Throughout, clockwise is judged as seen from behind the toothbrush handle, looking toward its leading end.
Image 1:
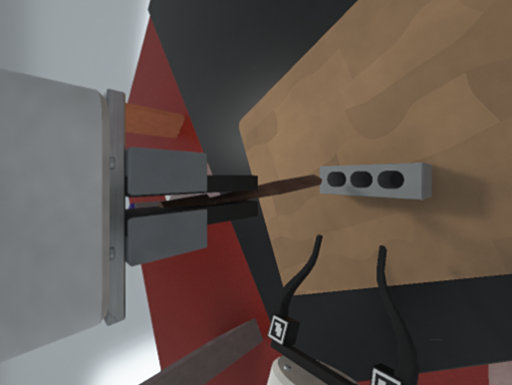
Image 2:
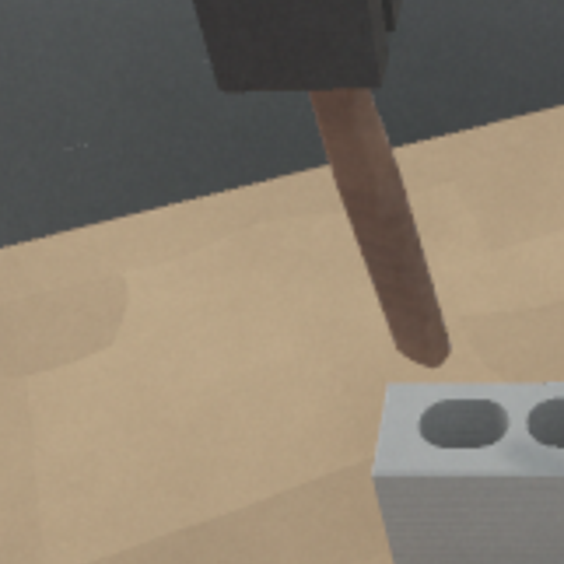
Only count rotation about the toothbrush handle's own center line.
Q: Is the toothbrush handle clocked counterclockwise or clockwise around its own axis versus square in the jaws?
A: clockwise
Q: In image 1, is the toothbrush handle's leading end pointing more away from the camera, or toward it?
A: away
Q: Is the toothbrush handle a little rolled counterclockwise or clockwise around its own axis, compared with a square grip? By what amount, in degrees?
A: clockwise, 28°
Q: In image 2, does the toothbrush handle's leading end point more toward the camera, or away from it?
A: away
